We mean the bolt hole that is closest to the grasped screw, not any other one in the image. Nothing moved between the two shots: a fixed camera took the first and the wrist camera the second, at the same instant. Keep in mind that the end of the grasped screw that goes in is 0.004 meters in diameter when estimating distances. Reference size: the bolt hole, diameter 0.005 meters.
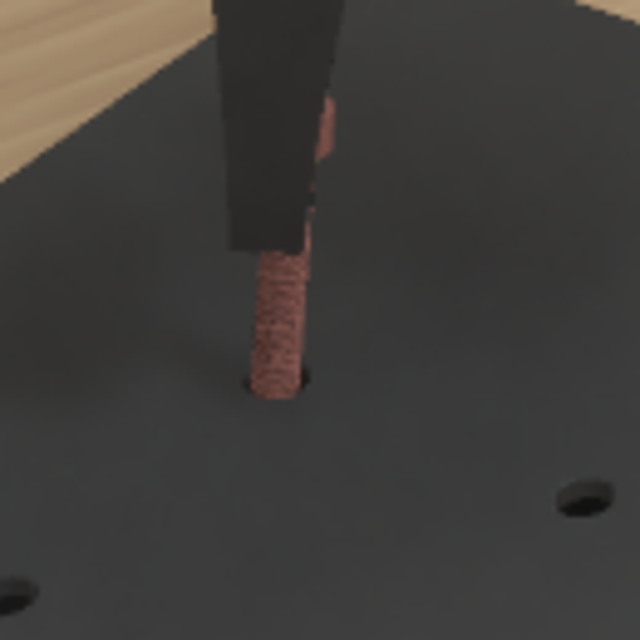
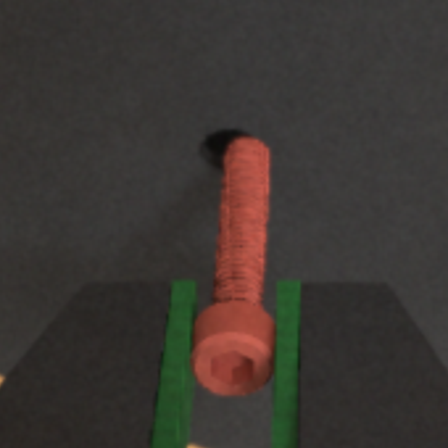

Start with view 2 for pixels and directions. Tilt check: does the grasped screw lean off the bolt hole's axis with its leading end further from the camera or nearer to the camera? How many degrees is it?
Further, 9.7 degrees
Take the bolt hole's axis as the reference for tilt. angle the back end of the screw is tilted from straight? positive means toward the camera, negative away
+9.7°
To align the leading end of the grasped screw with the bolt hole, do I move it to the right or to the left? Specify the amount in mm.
Left, 1.7 mm
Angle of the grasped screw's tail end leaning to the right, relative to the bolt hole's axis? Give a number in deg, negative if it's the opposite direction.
-3.1
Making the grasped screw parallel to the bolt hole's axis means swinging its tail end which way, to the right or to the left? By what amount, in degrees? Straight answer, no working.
Right, 3.1 degrees
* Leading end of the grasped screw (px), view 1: (274, 387)
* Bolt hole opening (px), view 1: (277, 379)
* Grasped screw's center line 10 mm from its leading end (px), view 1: (282, 286)
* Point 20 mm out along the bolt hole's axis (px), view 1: (248, 183)
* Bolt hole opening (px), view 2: (228, 151)
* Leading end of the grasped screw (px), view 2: (247, 155)
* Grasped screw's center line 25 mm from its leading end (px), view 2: (234, 342)
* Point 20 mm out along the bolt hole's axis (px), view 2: (230, 326)
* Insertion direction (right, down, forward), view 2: [-0.05, -0.72, 0.70]
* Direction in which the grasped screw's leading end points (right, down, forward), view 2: [0.00, -0.59, 0.81]
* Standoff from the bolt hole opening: 0.5 mm
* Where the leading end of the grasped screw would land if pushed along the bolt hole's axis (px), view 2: (247, 151)
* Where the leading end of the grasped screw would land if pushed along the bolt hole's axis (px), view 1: (275, 391)
